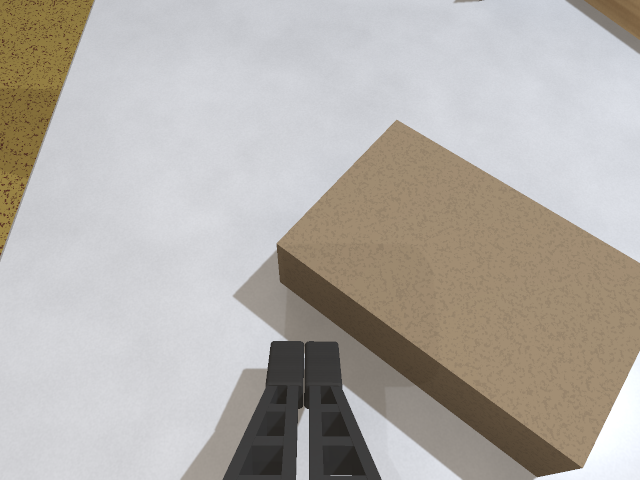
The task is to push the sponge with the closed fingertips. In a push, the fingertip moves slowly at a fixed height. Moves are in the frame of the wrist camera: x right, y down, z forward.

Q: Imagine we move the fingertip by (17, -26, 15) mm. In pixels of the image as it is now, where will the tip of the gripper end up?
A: (357, 261)

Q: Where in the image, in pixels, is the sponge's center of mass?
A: (460, 282)

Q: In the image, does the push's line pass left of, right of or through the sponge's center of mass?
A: Left of it

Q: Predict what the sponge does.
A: It slides, and turns clockwise by about 20° (seen from above).
